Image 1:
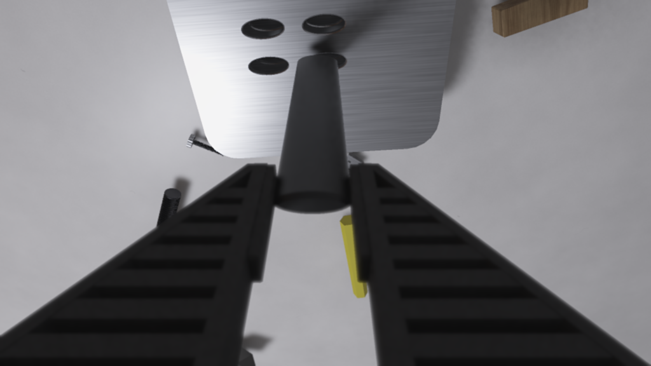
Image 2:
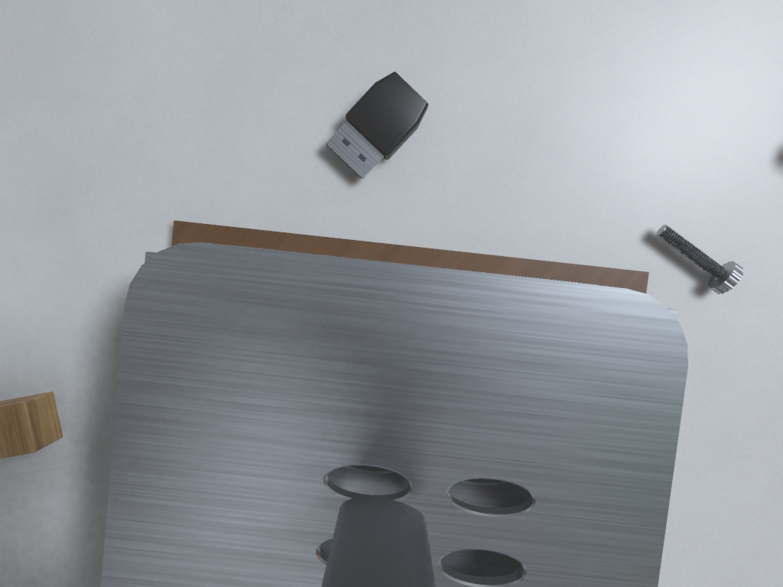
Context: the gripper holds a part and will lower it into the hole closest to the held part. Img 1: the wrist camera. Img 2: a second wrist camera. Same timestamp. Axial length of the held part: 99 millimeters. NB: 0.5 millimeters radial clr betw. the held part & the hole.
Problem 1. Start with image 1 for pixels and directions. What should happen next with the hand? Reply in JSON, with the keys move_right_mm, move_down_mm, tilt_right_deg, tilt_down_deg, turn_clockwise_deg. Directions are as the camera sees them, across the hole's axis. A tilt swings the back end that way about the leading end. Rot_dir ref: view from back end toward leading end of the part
{"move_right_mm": 4.0, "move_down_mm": 2.3, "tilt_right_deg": 0, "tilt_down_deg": -3, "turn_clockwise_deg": -4}
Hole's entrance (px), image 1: (326, 62)
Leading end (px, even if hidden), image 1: (317, 61)
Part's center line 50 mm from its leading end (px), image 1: (315, 110)
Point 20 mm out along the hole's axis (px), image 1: (326, 75)
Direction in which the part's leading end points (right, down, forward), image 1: [0.00, -0.62, 0.79]
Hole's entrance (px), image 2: (367, 484)
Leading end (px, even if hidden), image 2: (383, 513)
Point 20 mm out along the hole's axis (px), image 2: (363, 523)
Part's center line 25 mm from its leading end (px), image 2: (381, 568)
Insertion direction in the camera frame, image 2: [0.00, -0.06, 1.00]
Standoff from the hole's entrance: 8 mm
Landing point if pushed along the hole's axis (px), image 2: (383, 497)
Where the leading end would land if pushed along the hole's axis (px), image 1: (317, 57)
